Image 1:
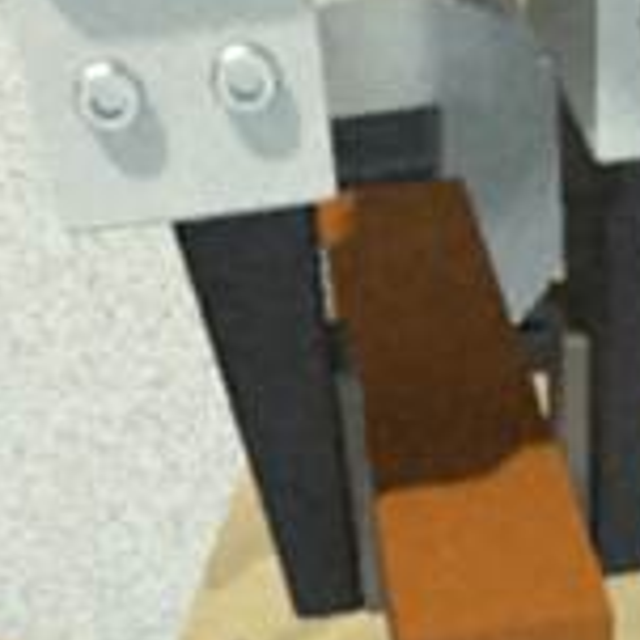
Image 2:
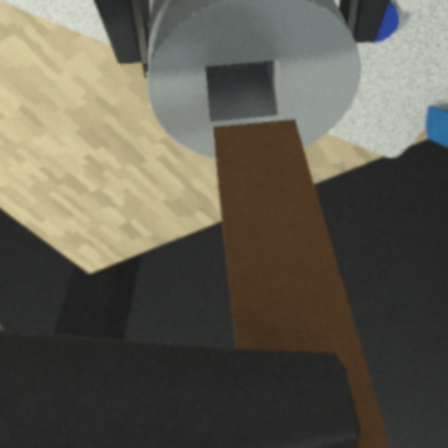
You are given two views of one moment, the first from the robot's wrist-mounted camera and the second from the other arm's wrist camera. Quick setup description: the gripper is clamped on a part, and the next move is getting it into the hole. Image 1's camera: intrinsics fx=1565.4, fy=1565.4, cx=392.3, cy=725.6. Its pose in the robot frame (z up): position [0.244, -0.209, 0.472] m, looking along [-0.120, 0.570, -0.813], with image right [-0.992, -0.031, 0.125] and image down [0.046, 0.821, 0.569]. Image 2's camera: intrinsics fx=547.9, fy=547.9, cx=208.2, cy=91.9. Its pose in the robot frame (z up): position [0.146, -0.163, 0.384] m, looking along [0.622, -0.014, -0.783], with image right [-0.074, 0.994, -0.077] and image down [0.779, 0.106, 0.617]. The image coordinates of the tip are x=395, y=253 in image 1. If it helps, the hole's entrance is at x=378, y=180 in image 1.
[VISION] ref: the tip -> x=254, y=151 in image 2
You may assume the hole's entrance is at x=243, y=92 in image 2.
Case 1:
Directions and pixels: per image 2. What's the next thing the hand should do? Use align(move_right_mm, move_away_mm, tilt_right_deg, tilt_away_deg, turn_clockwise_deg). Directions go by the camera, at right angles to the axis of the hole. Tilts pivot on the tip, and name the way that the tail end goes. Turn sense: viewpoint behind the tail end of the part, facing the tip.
align(0.0, -0.1, 0, 0, 0)

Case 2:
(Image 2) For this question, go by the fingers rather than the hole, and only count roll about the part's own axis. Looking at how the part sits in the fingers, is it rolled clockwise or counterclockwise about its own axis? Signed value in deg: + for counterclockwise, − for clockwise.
0
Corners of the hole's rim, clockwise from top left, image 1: x=301, y=121, x=441, y=103, x=450, y=234, x=318, y=252
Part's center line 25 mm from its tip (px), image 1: x=426, y=375
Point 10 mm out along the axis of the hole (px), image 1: x=388, y=218
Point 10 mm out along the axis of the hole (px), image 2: x=249, y=122
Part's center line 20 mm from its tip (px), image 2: x=270, y=236
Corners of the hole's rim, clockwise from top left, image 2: x=205, y=66, x=279, y=59, x=278, y=115, x=209, y=121
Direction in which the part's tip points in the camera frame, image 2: [-0.07, -0.63, 0.78]
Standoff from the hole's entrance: 0.0185 m
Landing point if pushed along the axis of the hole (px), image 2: x=243, y=92
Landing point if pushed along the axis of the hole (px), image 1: x=377, y=180

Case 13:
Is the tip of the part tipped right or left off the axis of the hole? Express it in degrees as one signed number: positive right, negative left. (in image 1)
0

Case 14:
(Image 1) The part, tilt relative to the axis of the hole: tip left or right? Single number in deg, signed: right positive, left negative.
0
